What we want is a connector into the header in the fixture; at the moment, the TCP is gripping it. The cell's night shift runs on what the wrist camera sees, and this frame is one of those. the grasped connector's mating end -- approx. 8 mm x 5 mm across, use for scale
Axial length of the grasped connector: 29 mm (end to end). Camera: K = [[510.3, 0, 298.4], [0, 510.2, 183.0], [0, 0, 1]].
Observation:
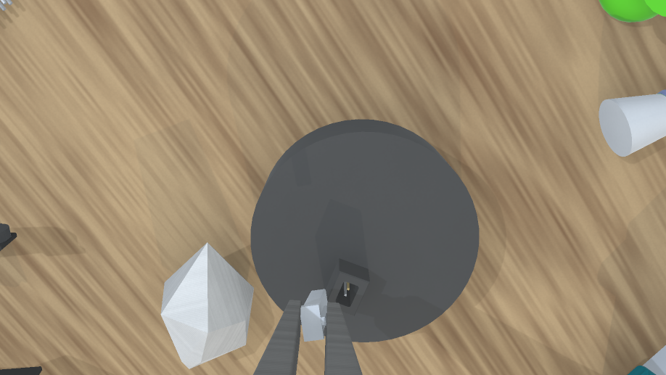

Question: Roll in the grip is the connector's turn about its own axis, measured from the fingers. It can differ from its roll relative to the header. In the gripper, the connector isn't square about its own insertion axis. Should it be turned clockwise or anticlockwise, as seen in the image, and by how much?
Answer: clockwise, 12°
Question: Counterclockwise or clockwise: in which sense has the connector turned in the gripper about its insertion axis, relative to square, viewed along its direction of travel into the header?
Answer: Counterclockwise
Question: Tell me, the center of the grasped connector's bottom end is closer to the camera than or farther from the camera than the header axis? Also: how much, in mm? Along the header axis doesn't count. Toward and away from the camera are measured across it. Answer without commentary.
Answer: Closer, 0.4 mm
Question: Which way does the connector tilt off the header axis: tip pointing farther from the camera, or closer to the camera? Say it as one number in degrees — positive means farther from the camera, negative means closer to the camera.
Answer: 18
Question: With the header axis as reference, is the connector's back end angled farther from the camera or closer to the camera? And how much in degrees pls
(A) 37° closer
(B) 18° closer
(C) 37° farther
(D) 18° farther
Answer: B
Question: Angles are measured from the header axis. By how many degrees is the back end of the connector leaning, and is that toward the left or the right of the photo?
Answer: 3°, toward the left.
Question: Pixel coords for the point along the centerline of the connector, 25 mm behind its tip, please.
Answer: (312, 319)
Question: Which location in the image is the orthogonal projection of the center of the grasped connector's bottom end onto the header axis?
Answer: (347, 303)
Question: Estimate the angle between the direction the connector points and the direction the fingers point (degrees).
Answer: 19°
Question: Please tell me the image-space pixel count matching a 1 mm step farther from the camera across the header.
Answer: 2.6
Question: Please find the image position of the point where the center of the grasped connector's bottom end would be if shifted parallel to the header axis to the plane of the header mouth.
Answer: (320, 292)
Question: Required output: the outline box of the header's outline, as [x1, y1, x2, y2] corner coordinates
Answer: [334, 280, 359, 307]
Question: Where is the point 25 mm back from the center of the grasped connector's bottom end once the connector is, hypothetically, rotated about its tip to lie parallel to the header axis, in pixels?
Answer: (317, 346)
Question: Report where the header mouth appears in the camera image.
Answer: (347, 294)
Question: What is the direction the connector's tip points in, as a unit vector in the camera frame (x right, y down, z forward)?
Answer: [0.12, 0.03, 0.99]
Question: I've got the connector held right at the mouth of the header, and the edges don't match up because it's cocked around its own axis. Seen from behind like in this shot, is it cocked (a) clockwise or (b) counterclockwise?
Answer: b
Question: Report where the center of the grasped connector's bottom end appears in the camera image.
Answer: (320, 301)
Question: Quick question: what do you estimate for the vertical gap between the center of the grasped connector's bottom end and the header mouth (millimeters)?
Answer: 5.9 mm
